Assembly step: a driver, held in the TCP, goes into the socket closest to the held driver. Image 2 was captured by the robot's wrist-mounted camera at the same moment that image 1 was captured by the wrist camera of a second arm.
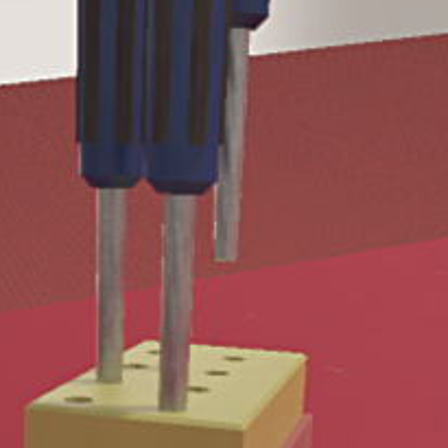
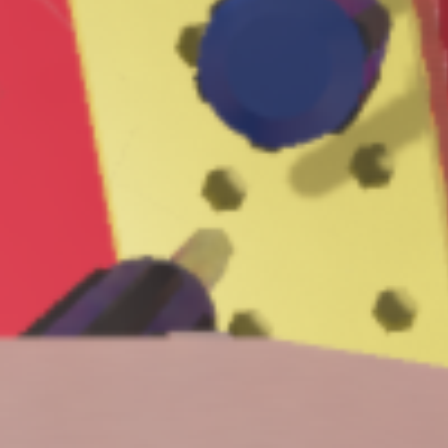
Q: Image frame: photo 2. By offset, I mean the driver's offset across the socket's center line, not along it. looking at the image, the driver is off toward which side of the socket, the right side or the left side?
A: the right side

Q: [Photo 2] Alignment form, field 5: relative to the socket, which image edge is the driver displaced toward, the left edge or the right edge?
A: Right edge

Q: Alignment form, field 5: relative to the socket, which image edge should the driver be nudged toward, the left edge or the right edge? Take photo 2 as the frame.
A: Left edge

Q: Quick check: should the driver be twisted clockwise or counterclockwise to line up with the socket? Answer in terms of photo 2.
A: counterclockwise

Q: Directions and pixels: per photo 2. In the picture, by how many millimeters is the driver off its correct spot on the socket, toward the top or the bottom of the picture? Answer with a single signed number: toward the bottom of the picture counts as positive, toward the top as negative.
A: +5.0 mm

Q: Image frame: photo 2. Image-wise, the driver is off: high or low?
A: Low
